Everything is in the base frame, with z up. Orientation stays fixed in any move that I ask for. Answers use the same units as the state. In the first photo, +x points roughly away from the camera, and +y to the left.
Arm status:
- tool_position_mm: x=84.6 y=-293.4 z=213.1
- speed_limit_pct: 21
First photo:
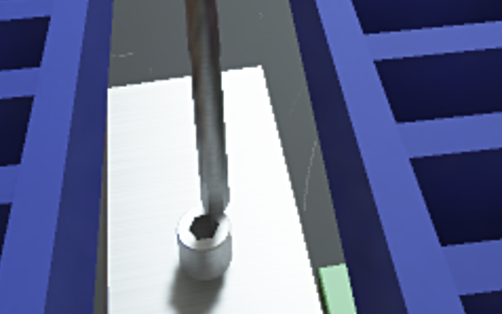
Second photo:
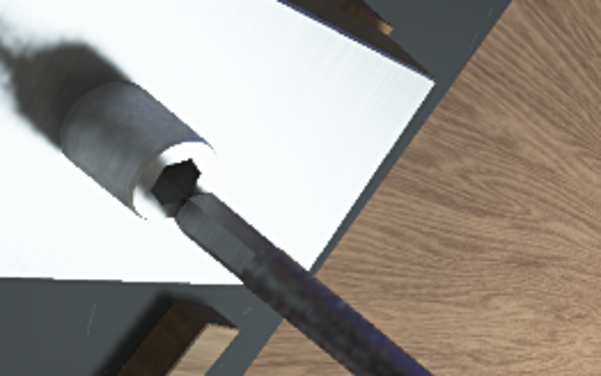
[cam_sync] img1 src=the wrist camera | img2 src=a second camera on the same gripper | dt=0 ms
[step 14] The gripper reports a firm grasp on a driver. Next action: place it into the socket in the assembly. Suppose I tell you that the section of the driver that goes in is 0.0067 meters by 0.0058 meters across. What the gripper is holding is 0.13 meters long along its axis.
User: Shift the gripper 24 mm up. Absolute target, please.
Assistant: x=84.6 y=-293.4 z=237.1
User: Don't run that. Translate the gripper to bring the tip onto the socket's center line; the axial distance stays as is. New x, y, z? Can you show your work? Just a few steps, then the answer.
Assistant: Now at x=84.6 y=-293.4 z=213.1
Move by x=-5.1 y=3.4 z=0.0
x: 84.6 - 5.1 = 79.5
y: -293.4 + 3.4 = -290.0
z: 213.1 + 0.0 = 213.1
Final answer: x=79.5 y=-290.0 z=213.1
